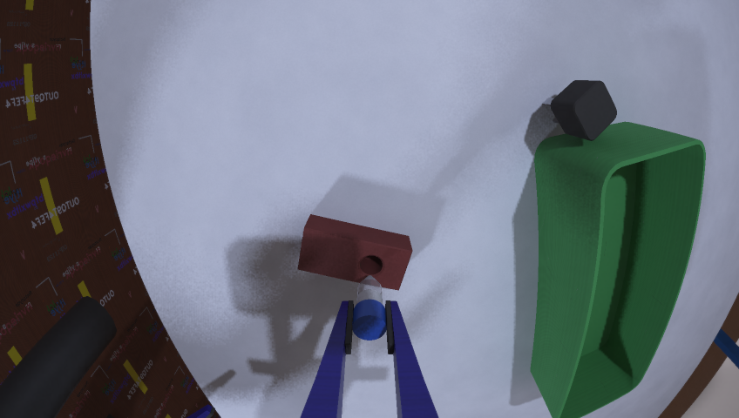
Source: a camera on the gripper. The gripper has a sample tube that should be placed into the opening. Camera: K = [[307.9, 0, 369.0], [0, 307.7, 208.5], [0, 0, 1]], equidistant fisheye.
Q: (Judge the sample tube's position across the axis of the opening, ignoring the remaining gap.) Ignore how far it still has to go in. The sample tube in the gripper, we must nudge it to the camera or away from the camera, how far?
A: To the camera, 3 mm.
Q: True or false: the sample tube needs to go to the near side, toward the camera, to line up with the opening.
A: True
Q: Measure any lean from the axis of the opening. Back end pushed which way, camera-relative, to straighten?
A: Away from the camera.
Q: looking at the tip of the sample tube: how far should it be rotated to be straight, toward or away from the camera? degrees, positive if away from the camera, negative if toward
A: -2°
